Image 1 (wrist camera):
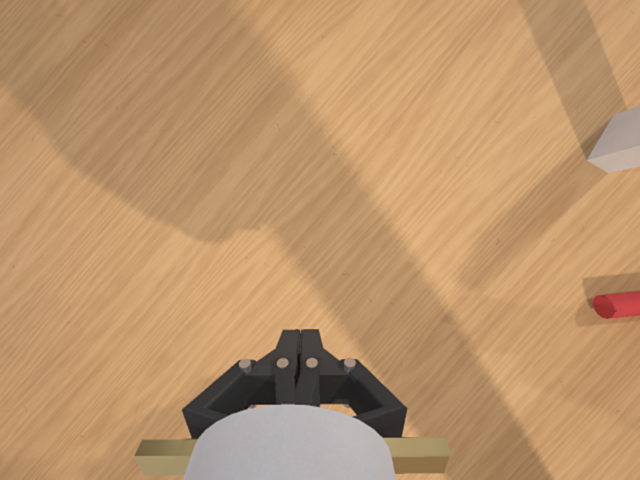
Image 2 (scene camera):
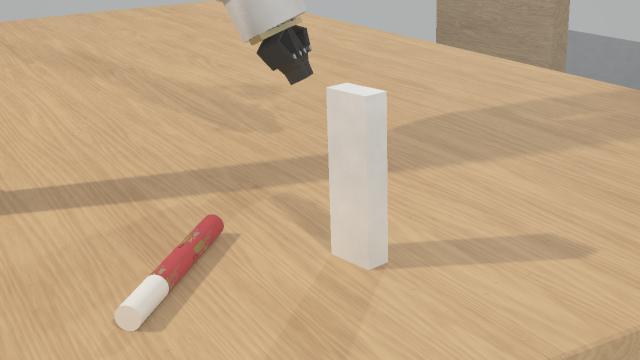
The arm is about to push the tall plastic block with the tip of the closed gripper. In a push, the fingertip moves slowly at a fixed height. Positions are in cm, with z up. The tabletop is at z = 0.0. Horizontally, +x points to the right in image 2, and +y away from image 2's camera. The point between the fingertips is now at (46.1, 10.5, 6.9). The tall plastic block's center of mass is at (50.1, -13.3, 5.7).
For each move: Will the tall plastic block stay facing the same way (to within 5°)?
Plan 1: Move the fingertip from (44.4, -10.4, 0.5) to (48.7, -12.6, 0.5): Yes
